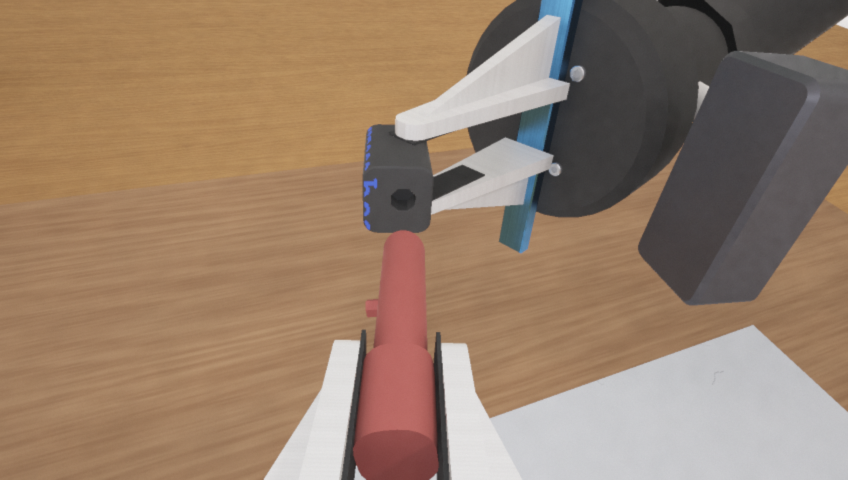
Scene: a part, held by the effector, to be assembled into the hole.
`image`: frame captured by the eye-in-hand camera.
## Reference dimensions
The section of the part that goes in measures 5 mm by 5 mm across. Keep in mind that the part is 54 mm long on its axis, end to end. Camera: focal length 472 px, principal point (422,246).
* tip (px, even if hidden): (404,238)
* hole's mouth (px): (403,200)
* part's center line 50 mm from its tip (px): (397,433)
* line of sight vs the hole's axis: 29.6°
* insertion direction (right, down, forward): [-0.06, -0.58, 0.82]
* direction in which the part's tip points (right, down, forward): [-0.01, -0.55, 0.83]
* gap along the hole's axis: 10 mm
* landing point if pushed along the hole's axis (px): (403,215)
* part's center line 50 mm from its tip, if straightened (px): (417,439)

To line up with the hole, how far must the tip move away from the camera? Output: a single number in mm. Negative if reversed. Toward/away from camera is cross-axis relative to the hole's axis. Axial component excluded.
-4

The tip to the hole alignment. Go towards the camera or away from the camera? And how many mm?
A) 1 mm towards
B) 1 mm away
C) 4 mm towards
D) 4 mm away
C

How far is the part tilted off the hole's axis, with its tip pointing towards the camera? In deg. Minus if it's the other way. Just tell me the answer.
-1.9
